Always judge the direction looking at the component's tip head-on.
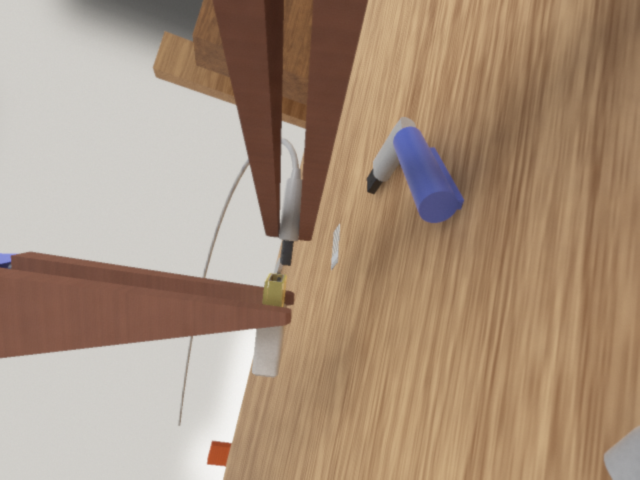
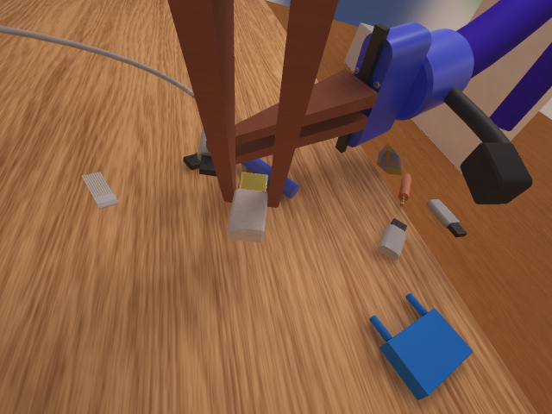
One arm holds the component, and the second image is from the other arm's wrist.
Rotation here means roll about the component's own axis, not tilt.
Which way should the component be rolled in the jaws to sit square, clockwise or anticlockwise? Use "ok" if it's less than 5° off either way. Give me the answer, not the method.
anticlockwise

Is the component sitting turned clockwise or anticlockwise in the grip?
clockwise
